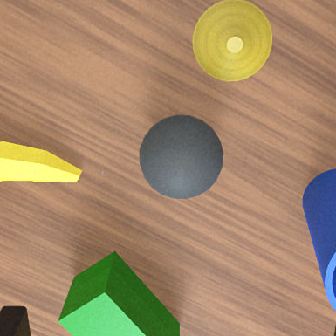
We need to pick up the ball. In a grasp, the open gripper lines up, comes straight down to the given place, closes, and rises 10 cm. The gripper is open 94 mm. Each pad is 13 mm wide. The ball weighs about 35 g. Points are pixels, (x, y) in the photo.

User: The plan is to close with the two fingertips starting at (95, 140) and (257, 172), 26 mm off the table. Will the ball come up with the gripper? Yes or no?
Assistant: Yes
